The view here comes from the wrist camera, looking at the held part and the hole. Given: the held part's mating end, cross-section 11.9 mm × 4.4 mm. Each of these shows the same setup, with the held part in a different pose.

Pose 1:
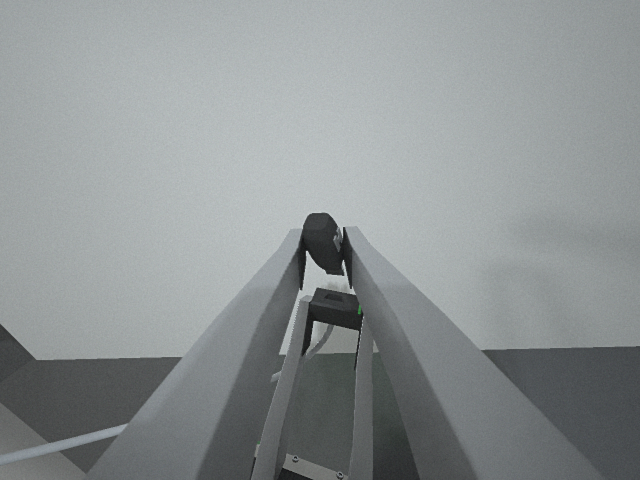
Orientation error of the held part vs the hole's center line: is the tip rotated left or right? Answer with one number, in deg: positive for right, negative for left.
15
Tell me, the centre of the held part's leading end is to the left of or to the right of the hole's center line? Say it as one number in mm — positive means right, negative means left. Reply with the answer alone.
0
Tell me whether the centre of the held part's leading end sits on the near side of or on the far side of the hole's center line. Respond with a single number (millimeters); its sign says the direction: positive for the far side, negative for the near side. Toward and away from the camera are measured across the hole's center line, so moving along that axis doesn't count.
2
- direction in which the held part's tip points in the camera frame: [0.29, 0.69, 0.67]

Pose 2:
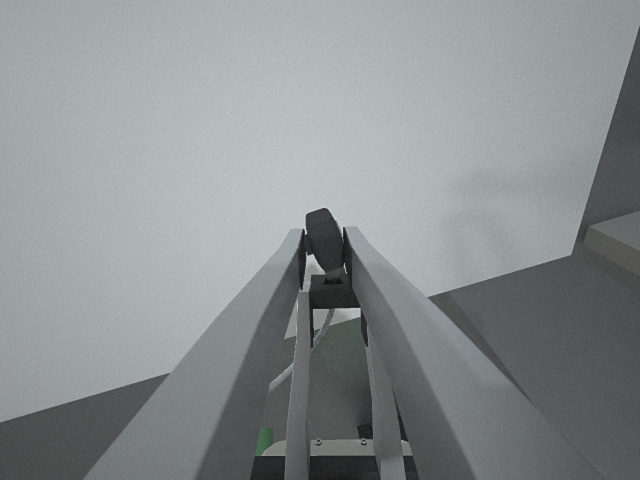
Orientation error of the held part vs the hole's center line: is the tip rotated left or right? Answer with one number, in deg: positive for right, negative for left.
12
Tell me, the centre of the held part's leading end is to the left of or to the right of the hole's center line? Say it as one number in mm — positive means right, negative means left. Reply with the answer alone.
2
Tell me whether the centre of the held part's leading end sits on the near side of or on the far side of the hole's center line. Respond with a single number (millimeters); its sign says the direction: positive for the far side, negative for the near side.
0
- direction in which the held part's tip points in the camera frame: [0.26, 0.77, 0.58]

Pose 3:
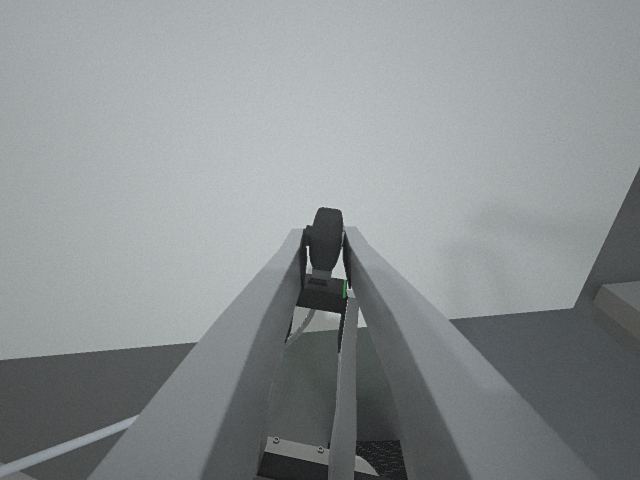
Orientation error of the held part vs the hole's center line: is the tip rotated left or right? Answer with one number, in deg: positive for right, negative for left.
0
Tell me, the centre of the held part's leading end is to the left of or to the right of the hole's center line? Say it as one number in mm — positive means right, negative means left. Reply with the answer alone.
2
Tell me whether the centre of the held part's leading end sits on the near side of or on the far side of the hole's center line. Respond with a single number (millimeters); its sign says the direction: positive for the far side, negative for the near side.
-1
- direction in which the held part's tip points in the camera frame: [-0.07, 0.82, 0.57]

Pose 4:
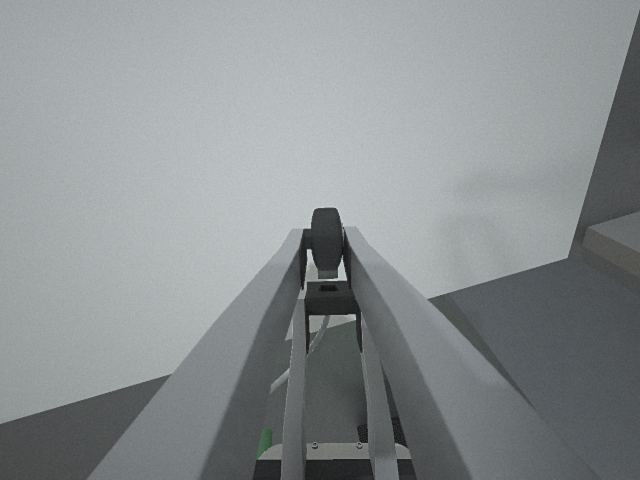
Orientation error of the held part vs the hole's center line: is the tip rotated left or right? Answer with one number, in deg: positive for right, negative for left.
0
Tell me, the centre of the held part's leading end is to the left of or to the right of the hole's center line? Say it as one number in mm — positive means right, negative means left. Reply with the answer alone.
0
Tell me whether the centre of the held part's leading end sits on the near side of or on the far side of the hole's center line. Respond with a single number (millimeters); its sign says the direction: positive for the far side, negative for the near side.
0
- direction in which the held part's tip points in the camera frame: [0.06, 0.82, 0.57]

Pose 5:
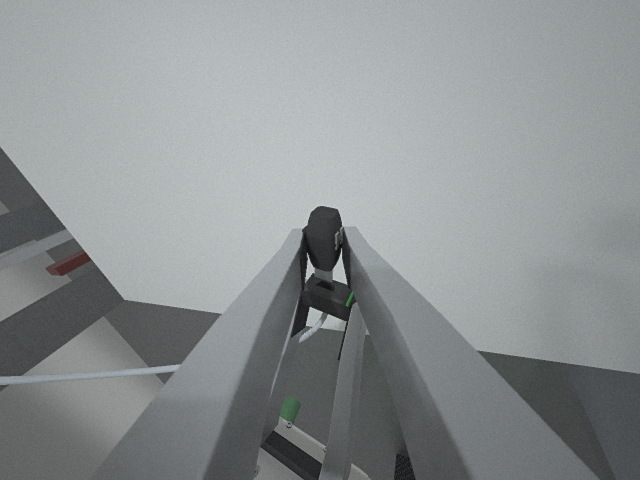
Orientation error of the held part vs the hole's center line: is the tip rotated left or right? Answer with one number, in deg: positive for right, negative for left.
-1
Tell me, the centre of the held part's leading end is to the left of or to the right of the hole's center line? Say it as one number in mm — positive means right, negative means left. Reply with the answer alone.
-1
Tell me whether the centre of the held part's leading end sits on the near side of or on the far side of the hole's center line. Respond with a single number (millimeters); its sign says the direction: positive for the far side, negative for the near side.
-1
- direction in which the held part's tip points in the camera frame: [0.03, 0.85, 0.53]

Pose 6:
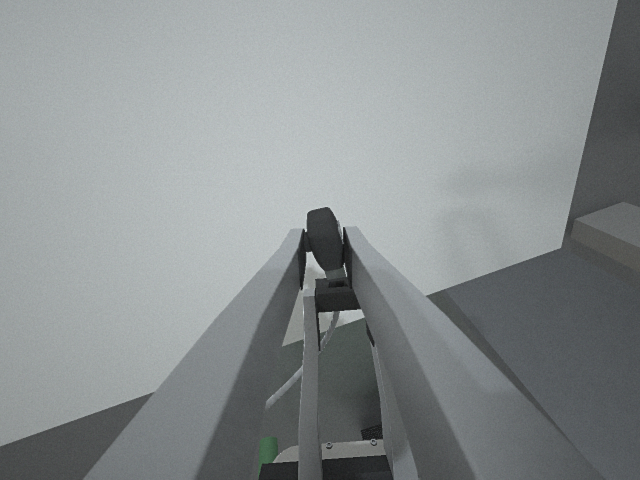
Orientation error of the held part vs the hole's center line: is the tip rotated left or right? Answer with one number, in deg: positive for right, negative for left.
10
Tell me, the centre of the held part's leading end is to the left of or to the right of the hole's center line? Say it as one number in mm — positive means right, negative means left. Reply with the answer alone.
0
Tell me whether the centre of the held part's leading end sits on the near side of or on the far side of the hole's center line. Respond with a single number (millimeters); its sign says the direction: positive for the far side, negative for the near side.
-2
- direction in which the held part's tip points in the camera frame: [0.26, 0.80, 0.54]

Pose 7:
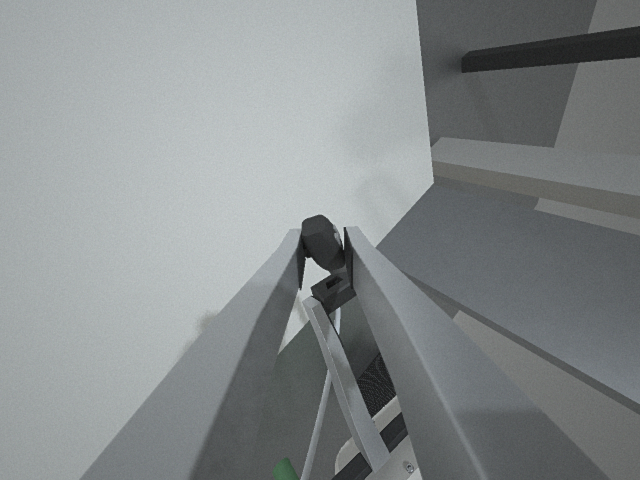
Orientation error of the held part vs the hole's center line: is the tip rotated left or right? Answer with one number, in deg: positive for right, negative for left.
13
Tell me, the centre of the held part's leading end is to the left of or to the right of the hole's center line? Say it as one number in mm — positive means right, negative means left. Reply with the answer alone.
6
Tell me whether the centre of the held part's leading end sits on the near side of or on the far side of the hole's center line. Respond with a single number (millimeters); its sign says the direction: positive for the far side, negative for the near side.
-2
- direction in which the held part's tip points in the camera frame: [0.38, 0.61, 0.69]

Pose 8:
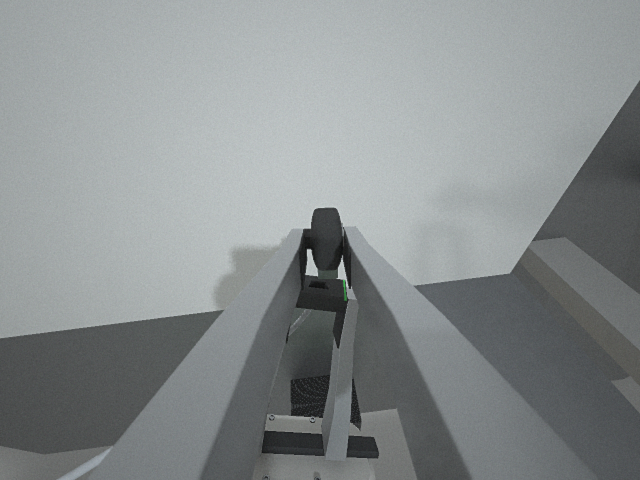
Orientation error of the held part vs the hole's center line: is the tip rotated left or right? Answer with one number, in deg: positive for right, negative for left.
15
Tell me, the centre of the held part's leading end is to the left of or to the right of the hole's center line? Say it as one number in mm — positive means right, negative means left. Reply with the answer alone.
4
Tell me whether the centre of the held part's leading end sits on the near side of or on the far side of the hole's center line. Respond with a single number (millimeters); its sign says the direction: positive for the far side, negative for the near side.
1
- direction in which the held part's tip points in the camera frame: [0.06, 0.82, 0.57]
